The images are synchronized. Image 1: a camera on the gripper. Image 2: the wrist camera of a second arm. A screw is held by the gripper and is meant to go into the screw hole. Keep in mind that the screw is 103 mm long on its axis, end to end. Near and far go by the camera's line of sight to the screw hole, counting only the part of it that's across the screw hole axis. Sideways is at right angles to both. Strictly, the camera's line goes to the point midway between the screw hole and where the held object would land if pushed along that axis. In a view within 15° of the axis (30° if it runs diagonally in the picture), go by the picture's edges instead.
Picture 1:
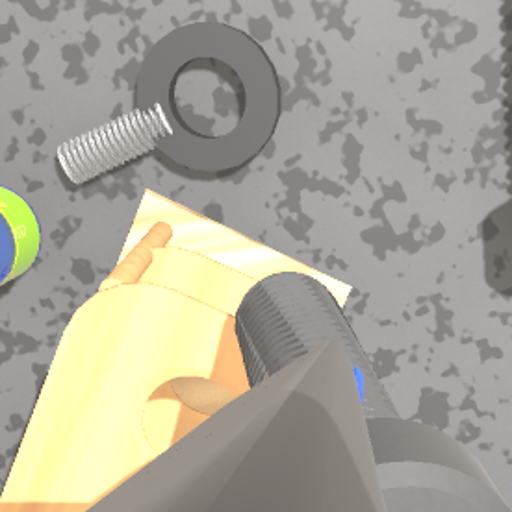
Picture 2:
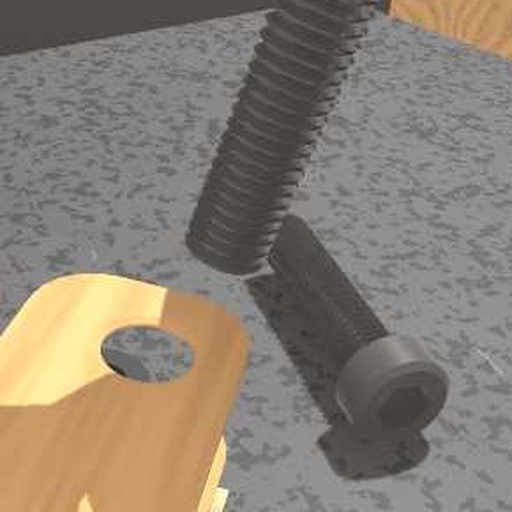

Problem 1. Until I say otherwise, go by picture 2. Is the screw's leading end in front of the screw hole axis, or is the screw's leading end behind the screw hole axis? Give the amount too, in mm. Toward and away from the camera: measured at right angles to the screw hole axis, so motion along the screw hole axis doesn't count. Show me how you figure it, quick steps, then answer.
Picture 2: leading end at (223, 251), screw hole at (148, 348)
Picture 1: leading end at (287, 321), screw hole at (192, 425)
Let g be the gap along the axis, d the offset away from picture 2's camera, and s the offset to the right in picture 2
s ≈ 13.3 mm
In picture 2 it looks 24.7 mm out along the axis: 0.79 g + 0.61 d - 0.03 s = 24.7
In picture 1 it looks -24.5 mm out along the axis: 0.36 g - 0.92 d - 0.13 s = -24.5
Solving: g = 9.7 mm, d = 28.6 mm
=> behind, 28.6 mm
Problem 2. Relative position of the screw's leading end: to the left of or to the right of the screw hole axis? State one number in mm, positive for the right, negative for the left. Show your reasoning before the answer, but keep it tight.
Leading end at (223, 251), screw hole at (148, 348)
Gap along the axis ≈ 9.6 mm
Pushed straight in, it lands at (217, 286)
Its miss has a component of 58.6 px to the right
Scale that way ≈ 4.42 px/mm
Offset = 58.6 / 4.42 = 13.3 mm
=> 13.3
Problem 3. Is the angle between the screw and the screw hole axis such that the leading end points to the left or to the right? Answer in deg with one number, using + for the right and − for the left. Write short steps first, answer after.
Leading end at (223, 251)
50 mm back along its center line: (307, 44)
If it were straight, that would be at (262, 32)
The difference has a component of 46.7 px to the right
At about 5.08 px/mm, that's 46.7 / 5.08 = 9.2 mm
Its tail end leans asin(9.2 / 50) = 11° that way, so its leading end points to the left
=> -11
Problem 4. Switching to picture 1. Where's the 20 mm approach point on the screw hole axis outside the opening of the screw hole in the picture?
(177, 461)
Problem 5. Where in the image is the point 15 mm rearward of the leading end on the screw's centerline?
(298, 346)
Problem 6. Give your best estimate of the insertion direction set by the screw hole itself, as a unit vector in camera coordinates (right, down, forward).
[0.00, -0.39, 0.92]
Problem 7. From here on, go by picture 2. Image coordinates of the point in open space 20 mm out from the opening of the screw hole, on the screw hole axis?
(158, 270)
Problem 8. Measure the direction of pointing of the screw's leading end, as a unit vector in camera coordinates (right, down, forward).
[-0.33, 0.72, 0.61]
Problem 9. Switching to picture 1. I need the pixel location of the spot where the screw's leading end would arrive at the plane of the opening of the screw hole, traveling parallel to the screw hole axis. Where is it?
(291, 308)
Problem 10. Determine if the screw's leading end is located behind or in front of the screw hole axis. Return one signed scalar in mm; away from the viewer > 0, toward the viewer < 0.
-29.5
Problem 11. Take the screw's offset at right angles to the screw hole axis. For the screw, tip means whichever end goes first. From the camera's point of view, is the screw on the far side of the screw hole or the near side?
The near side
